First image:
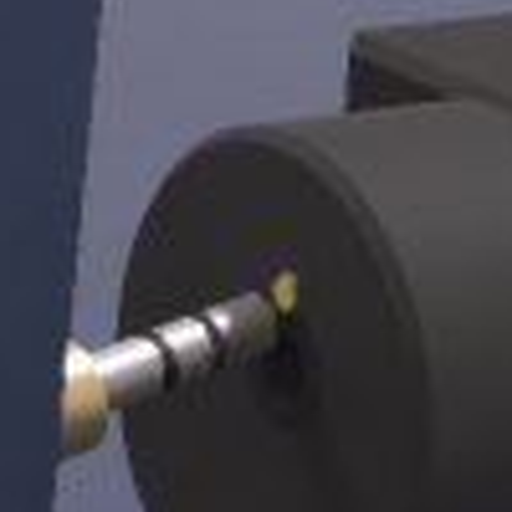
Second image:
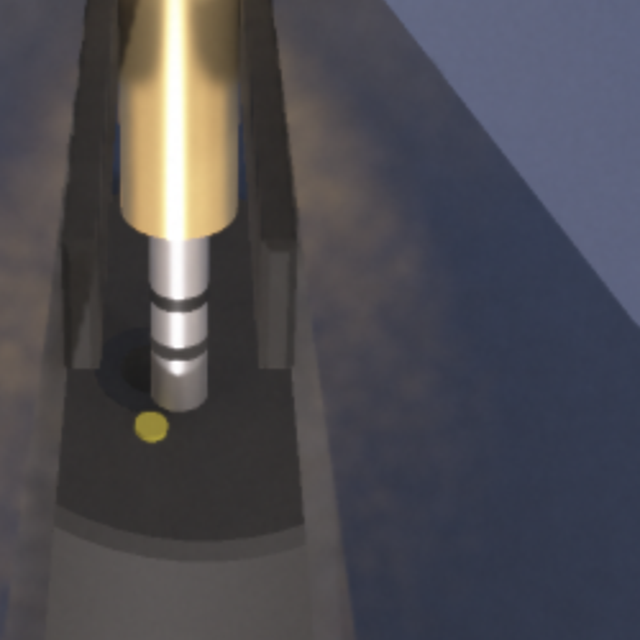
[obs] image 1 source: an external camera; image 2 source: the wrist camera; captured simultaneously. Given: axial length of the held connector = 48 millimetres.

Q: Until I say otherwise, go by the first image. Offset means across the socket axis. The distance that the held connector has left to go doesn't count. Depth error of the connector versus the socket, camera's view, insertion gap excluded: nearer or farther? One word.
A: farther

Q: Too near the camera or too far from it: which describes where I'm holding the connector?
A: Too far from it.

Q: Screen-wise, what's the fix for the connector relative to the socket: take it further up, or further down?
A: Take it further down on the screen.

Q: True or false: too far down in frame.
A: False

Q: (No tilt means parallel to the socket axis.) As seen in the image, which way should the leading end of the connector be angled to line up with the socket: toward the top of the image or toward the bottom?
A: bottom
